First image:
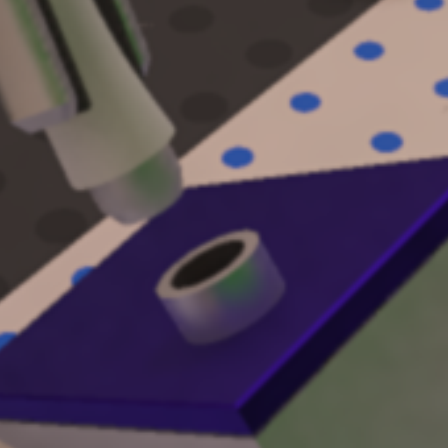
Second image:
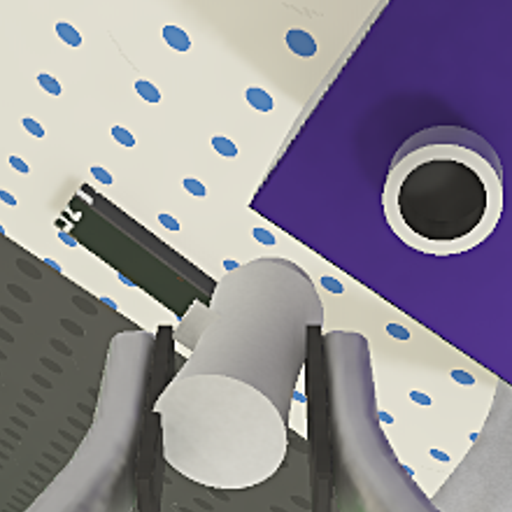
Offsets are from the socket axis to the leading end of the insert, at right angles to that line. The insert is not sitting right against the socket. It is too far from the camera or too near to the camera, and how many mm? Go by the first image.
Too near to the camera, by 22.1 mm.
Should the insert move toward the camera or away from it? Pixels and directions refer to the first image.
away
